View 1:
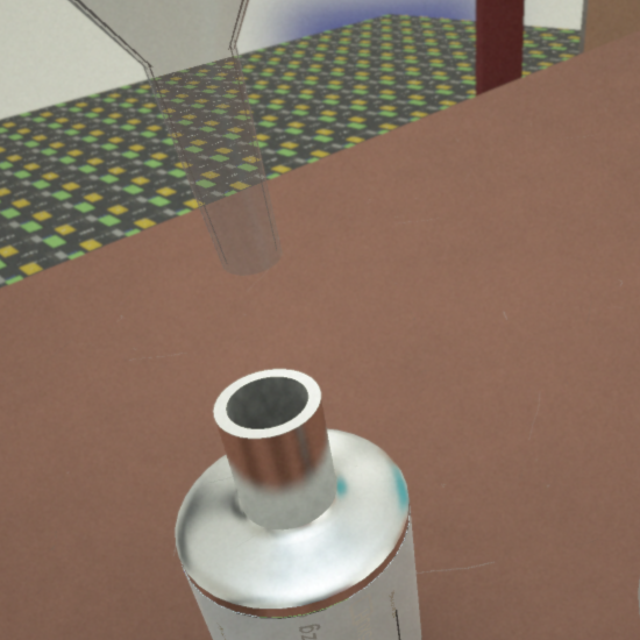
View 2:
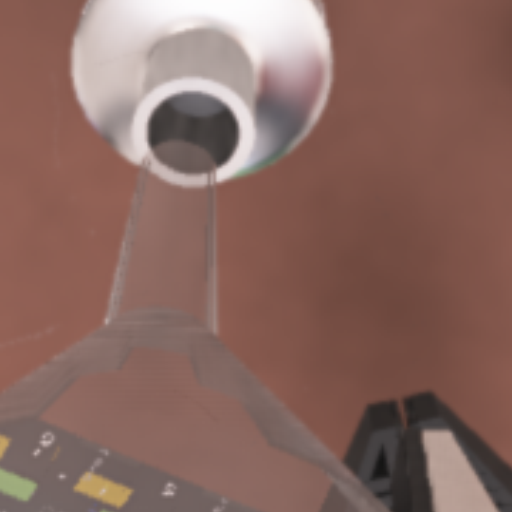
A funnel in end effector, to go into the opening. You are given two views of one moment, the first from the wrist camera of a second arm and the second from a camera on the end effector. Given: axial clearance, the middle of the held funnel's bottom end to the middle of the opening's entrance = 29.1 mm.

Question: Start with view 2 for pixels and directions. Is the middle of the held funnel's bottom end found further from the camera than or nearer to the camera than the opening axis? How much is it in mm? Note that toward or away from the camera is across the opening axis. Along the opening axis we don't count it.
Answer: Nearer, 7 mm
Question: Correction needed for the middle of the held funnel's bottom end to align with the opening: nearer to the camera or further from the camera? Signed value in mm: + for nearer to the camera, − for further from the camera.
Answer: -7
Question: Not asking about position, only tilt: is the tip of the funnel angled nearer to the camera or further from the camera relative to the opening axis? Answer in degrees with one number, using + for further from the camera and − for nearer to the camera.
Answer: -7
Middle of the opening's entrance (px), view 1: [267, 401]
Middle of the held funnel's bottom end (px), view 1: [252, 257]
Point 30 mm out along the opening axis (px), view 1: [236, 272]
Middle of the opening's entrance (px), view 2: [193, 133]
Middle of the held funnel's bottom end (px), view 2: [178, 172]
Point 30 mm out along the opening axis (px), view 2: [182, 218]
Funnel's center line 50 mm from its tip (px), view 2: [150, 429]
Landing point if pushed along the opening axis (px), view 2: [189, 95]
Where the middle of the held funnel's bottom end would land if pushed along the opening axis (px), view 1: [279, 378]
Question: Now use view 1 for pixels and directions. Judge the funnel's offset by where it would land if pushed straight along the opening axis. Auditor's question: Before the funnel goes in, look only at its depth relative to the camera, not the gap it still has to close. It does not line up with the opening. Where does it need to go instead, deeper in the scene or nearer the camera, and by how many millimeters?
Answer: Nearer the camera, 7 mm
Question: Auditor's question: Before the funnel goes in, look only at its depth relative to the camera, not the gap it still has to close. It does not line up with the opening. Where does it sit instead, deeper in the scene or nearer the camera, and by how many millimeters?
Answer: Deeper in the scene, 7 mm
